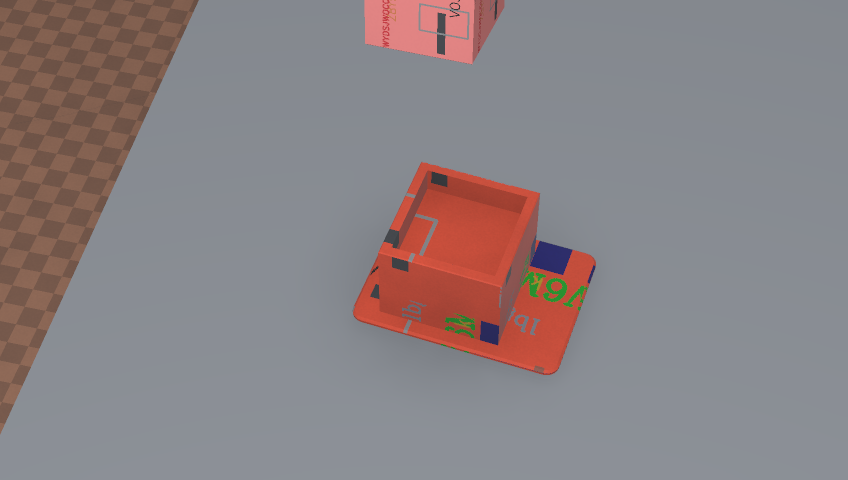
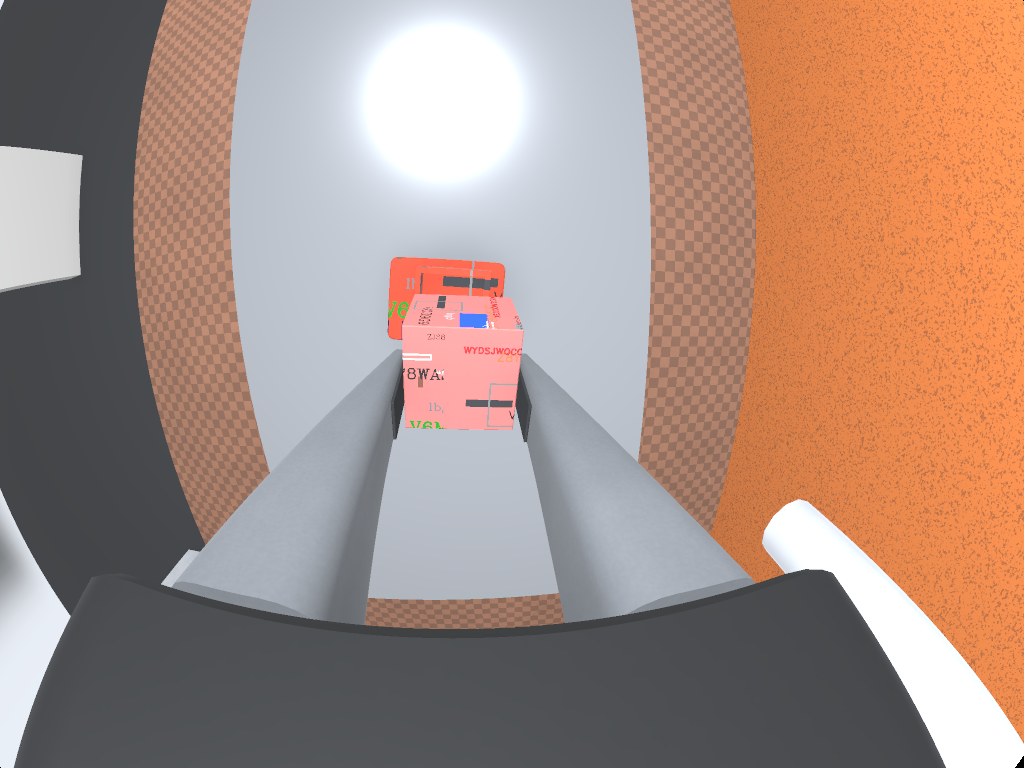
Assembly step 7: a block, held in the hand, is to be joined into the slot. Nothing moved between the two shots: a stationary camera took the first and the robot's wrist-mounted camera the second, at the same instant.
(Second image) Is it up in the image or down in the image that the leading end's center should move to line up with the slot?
Up
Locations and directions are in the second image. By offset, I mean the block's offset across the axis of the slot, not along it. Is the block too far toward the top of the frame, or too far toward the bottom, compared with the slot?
Too far toward the bottom
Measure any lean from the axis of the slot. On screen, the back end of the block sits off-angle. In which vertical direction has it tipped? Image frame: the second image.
Down
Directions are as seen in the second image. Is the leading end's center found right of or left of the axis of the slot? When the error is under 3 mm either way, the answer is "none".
Right
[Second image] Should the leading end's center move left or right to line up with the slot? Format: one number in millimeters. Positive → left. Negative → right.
10.9
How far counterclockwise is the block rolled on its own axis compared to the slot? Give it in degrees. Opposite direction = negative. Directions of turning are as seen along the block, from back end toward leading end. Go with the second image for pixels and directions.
1
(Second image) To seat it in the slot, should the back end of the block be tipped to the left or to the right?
left
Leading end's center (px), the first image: [435, 25]
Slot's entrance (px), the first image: [460, 221]
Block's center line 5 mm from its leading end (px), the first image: [436, 12]
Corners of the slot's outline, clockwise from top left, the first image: [427, 170], [527, 197], [495, 276], [391, 247]
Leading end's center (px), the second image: [460, 339]
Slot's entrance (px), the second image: [450, 306]
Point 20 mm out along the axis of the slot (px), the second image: [447, 310]
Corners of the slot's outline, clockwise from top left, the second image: [420, 273], [485, 277], [480, 340], [417, 336]
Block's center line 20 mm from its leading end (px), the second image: [460, 361]
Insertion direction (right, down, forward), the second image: [-0.07, -0.29, 0.96]
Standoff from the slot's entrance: 93.4 mm
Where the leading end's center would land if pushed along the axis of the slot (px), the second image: [468, 311]
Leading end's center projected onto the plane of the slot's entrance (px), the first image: [433, 210]
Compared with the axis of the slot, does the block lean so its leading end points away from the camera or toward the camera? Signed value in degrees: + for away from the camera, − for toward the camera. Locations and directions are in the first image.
-11
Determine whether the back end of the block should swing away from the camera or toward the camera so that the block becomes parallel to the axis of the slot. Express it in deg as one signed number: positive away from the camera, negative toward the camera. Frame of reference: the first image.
-11
